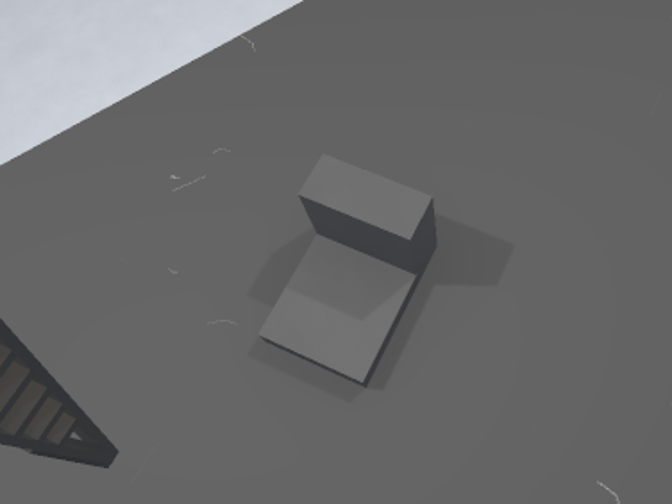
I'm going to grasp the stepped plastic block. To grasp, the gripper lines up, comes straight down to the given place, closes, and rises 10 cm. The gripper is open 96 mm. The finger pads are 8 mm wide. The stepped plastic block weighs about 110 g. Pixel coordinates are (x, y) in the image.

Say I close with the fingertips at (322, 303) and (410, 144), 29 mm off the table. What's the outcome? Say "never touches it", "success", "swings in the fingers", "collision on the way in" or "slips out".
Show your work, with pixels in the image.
Way in: clear.
The fingers overlap it by 27 mm from their tips.
Width at the pads: 23 mm
Once gripped, the pads press on it head-on.
Weight: about 110 g
Center of mass: (361, 253), 14 mm horizontally from the middle of where it's gripped
The pads can hold that.
Answer: success
